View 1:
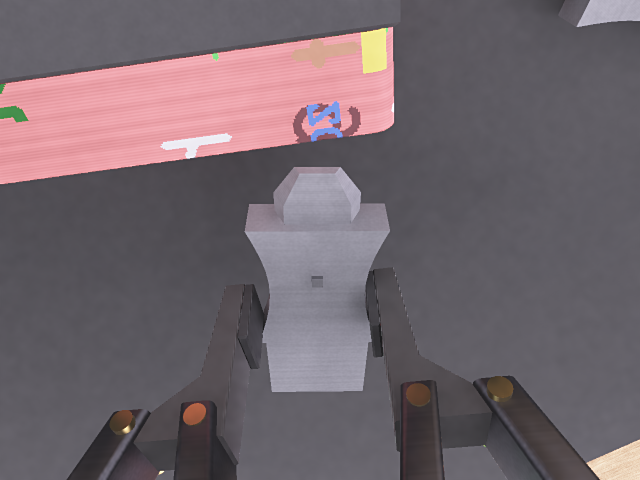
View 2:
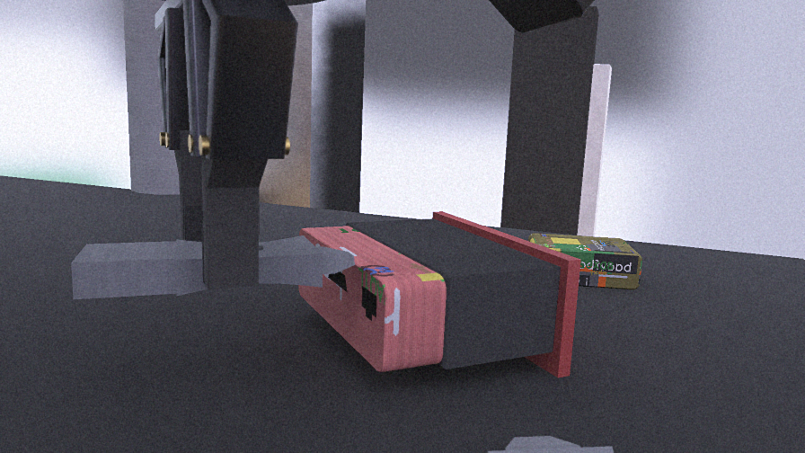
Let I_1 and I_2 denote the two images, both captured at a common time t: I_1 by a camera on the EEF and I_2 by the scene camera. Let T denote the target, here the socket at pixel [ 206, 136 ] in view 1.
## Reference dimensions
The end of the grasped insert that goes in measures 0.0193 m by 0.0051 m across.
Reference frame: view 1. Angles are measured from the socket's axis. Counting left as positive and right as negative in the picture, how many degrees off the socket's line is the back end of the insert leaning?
6.8°

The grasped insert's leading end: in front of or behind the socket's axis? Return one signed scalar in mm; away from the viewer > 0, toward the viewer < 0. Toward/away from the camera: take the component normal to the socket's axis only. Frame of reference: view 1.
-16

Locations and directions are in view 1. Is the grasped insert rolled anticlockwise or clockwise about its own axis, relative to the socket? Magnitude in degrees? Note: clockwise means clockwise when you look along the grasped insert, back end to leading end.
Anticlockwise, 2.9 degrees

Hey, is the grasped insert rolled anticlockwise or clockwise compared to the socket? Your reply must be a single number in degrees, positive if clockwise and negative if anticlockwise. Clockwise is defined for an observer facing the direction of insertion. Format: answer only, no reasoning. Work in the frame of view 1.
-2.9

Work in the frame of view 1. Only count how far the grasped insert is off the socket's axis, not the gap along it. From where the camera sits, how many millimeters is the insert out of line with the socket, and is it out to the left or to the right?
21 mm, to the right

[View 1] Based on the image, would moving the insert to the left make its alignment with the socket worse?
No
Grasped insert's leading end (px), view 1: (317, 170)
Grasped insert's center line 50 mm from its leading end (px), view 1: (317, 324)
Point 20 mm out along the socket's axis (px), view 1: (228, 207)
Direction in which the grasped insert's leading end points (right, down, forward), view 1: [0.00, -0.76, -0.65]
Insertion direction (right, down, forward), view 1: [-0.12, -0.75, -0.65]
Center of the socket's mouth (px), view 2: (337, 277)
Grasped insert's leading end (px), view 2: (351, 257)
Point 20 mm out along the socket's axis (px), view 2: (281, 282)
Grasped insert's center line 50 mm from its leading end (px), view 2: (180, 265)
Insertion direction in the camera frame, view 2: [0.90, -0.05, 0.43]
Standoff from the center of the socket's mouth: 4 mm
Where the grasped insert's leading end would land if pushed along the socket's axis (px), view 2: (364, 256)
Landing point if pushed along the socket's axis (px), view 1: (314, 151)

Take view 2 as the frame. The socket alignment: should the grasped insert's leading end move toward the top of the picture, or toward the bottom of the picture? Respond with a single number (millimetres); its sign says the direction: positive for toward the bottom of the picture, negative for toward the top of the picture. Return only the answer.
+6

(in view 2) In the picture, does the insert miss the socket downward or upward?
It misses upward in the picture.
